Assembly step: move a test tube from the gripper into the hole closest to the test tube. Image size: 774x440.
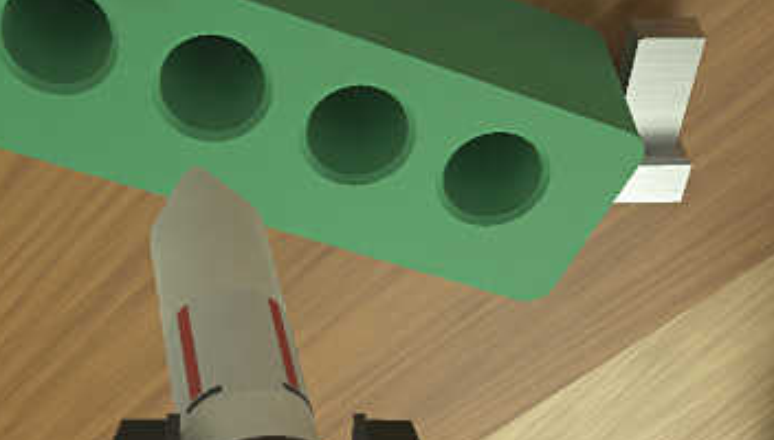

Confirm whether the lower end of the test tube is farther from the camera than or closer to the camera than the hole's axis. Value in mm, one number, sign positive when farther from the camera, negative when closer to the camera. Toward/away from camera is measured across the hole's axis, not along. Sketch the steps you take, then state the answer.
Leading end at (195, 178), hole at (212, 88)
Gap along the axis ≈ 17.2 mm
Pushed straight in, it lands at (200, 109)
Its miss has a component of 21.3 px farther from the camera
Scale that way ≈ 6.18 px/mm
Offset = 21.3 / 6.18 = 3.4 mm
Answer: 3.4
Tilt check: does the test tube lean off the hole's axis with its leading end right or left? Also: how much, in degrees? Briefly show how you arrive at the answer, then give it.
Leading end at (195, 178)
30 mm back along its center line: (225, 323)
If it were straight, that would be at (186, 326)
The difference has a component of 38.4 px right
At about 8.38 px/mm, that's 38.4 / 8.38 = 4.6 mm
Its tail end leans asin(4.6 / 30) = 9° that way, so its leading end points left
Answer: 9° left
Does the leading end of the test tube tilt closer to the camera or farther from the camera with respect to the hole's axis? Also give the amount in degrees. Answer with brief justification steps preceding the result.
If it were straight, the test tube would be seen about 35° from end-on
It's seen about 35° from end-on
Its tail end leans 35 - 35 = 0°
Answer: 0°
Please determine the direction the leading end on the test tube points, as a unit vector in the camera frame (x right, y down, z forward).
[-0.17, -0.74, 0.65]
